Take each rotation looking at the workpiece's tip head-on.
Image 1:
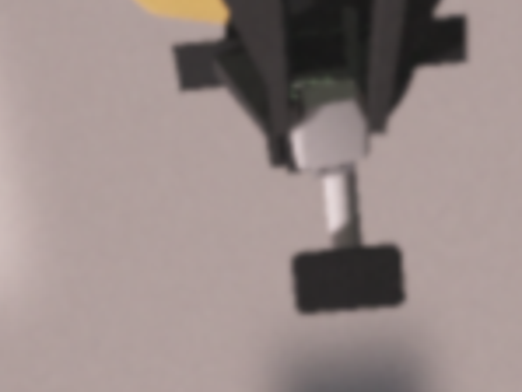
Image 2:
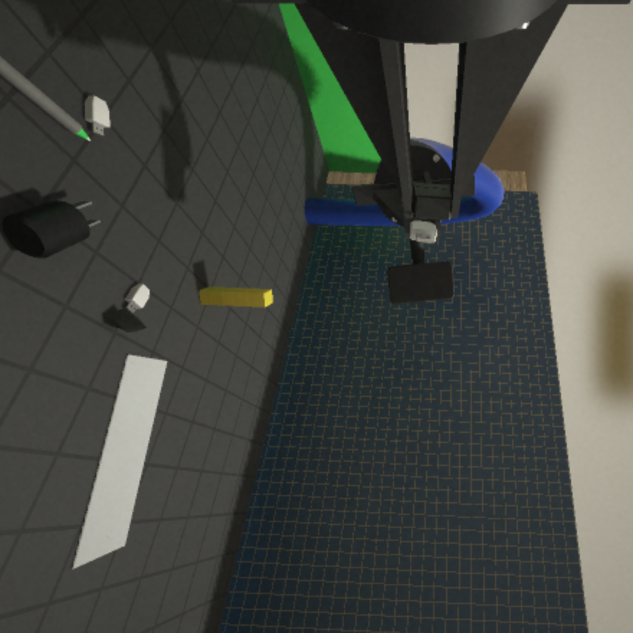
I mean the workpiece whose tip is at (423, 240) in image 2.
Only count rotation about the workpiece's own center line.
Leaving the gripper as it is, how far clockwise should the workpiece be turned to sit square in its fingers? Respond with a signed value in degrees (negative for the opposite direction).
-12
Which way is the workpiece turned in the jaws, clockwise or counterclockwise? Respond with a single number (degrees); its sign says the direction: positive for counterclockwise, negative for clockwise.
-12
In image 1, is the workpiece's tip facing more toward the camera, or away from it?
Away
